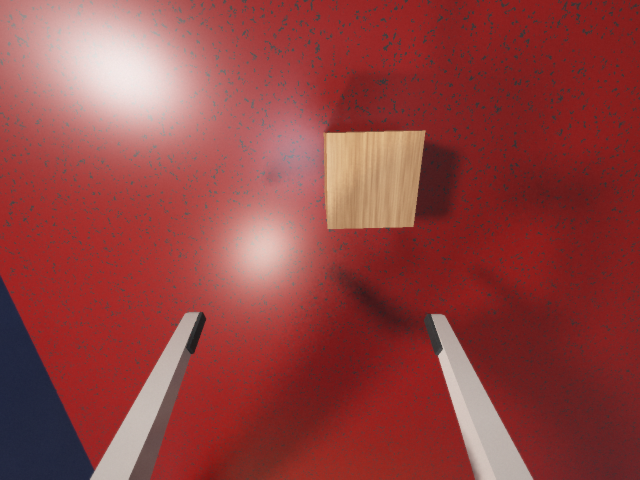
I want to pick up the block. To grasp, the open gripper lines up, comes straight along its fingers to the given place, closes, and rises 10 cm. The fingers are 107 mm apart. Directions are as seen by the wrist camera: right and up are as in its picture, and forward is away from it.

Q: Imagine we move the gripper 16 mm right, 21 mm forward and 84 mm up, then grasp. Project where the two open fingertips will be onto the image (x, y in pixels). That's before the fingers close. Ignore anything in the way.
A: (249, 155) and (437, 158)

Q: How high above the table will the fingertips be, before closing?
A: 45 mm

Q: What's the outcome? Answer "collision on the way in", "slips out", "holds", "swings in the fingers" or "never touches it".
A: holds
